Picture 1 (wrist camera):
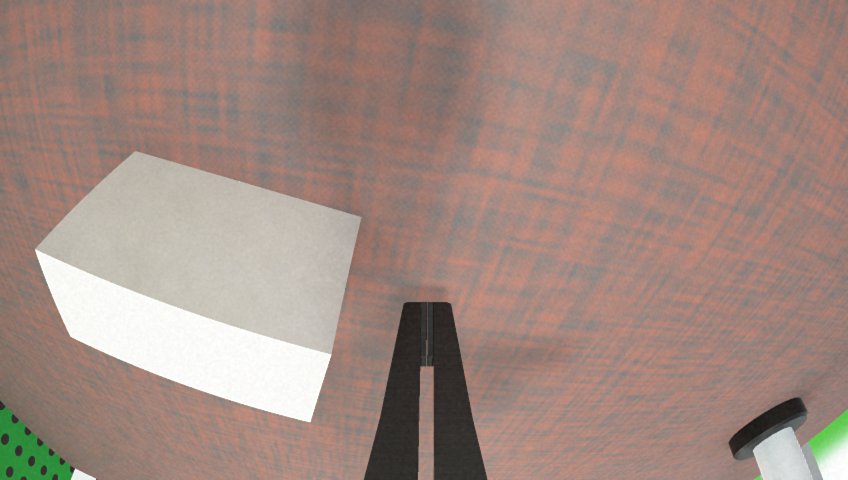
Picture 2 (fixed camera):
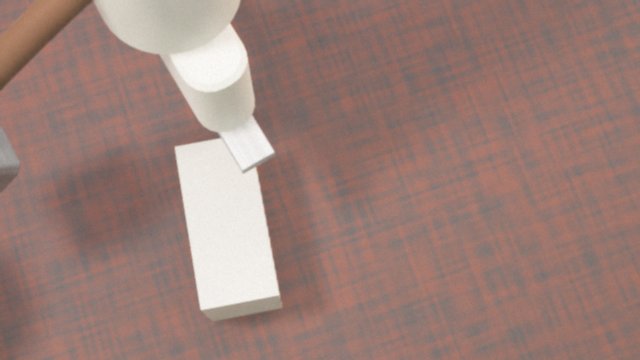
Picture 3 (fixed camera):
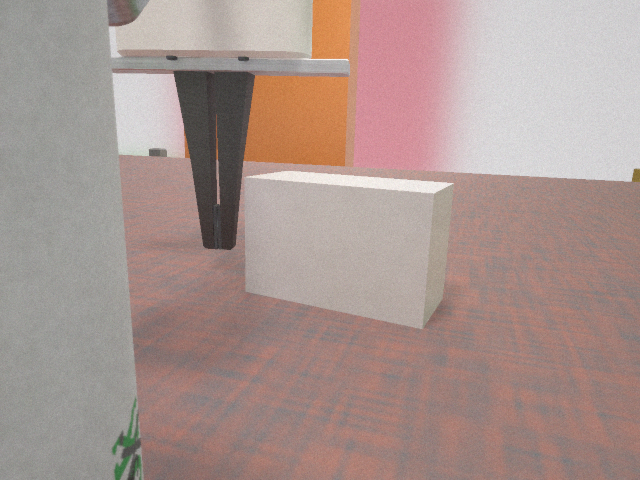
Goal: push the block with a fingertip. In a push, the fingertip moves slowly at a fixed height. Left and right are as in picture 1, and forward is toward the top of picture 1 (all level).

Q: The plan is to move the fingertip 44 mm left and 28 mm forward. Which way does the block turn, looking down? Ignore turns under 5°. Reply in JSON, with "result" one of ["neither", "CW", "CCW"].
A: {"result": "CCW"}

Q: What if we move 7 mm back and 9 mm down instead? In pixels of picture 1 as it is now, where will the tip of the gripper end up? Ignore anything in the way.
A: (426, 300)

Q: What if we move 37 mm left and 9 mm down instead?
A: (326, 285)

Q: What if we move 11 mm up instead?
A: (427, 331)

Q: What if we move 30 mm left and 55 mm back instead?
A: (359, 388)
